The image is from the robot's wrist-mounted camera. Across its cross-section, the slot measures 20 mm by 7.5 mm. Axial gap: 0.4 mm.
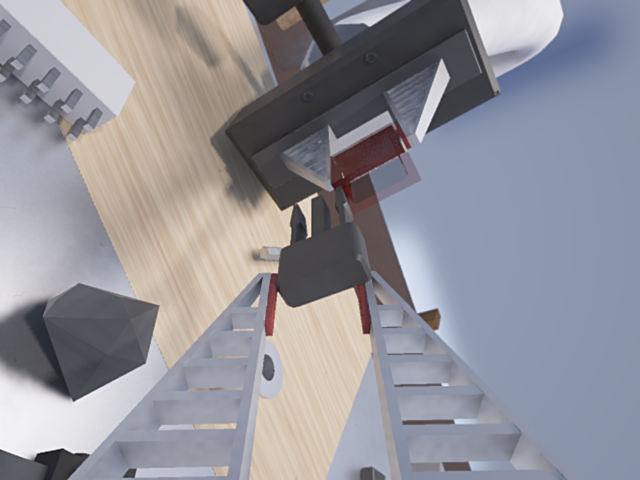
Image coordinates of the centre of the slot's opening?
[376, 182]
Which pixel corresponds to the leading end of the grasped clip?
[320, 203]
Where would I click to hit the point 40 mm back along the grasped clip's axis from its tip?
[323, 277]
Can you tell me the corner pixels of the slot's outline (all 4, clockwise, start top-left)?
[343, 187], [399, 157], [409, 176], [354, 205]
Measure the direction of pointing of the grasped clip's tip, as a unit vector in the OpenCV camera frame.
[-0.02, -0.53, 0.85]
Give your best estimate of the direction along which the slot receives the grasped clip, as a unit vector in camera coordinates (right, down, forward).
[0.02, -0.51, 0.86]
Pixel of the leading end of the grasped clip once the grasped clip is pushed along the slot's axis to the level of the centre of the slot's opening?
[320, 203]
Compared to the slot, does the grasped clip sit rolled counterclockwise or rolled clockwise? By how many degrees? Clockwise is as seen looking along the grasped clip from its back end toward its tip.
clockwise, 7°
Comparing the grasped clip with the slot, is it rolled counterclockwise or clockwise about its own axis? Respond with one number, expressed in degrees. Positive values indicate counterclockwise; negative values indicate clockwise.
-7
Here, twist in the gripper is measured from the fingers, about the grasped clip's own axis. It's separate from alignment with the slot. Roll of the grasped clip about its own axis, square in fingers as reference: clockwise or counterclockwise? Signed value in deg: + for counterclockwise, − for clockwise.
24
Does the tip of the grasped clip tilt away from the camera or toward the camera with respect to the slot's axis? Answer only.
toward
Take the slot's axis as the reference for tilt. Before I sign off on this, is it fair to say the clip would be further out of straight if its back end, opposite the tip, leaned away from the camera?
Yes
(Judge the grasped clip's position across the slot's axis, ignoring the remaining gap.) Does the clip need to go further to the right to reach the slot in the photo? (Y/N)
Y
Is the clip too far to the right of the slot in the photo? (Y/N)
N
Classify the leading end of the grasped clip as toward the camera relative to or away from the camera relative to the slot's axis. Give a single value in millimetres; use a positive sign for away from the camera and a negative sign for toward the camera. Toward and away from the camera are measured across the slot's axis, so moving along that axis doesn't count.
6
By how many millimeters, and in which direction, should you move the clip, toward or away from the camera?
6 mm toward the camera
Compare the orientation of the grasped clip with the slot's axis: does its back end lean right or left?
right
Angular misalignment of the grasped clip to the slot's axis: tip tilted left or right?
left
